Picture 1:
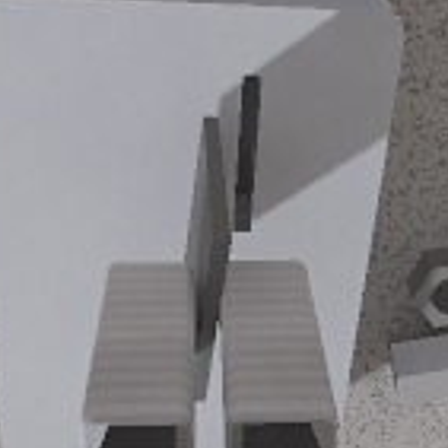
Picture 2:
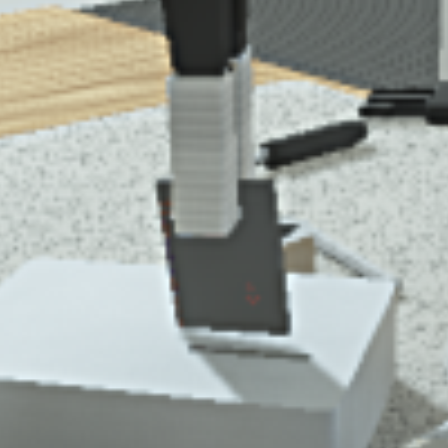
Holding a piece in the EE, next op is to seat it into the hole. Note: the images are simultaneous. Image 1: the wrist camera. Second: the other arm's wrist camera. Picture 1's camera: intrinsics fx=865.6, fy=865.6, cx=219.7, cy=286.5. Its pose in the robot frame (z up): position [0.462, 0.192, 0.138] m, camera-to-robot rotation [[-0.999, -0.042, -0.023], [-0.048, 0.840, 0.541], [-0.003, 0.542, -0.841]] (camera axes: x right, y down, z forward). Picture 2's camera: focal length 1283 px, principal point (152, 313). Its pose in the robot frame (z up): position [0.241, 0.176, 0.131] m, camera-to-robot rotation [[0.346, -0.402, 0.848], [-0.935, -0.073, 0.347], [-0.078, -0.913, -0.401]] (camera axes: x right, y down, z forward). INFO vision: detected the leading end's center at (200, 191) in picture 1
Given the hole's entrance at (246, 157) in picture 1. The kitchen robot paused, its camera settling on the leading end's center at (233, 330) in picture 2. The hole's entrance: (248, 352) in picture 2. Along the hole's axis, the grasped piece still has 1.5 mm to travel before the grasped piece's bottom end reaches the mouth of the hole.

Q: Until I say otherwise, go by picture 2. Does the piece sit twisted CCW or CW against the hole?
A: It sits twisted 5° CW.
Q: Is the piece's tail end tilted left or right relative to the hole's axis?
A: left
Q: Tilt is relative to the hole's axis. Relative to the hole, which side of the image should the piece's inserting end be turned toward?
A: Left
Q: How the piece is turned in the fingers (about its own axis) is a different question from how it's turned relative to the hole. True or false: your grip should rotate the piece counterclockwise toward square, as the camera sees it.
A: True
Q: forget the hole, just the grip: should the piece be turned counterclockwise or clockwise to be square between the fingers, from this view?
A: counterclockwise
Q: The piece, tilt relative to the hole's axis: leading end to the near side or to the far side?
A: far side
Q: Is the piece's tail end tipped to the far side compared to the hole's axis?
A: no
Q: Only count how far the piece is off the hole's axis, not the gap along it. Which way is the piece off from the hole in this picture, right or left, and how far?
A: Left, 2.7 mm
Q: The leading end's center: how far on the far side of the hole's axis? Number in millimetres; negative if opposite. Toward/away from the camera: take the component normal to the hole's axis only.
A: +7.7
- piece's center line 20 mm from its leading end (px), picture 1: (205, 268)
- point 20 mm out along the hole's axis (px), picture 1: (250, 223)
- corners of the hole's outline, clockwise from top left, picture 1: (242, 74), (262, 75), (250, 232), (232, 231)
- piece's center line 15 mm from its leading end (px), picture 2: (224, 261)
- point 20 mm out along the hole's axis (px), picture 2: (243, 257)
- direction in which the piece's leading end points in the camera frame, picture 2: [0.14, 0.89, 0.43]
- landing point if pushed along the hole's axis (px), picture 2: (234, 336)
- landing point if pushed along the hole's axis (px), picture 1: (200, 186)
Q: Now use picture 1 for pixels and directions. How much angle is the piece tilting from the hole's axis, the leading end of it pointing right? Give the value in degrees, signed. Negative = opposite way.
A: -3
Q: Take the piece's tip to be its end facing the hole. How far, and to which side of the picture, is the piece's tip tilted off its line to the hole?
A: 3° to the left
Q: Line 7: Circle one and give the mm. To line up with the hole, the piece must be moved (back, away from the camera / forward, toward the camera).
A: Forward, toward the camera, 4.7 mm
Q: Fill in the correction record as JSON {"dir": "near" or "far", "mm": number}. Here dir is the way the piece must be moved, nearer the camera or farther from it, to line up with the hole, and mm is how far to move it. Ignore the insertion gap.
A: {"dir": "near", "mm": 4.7}
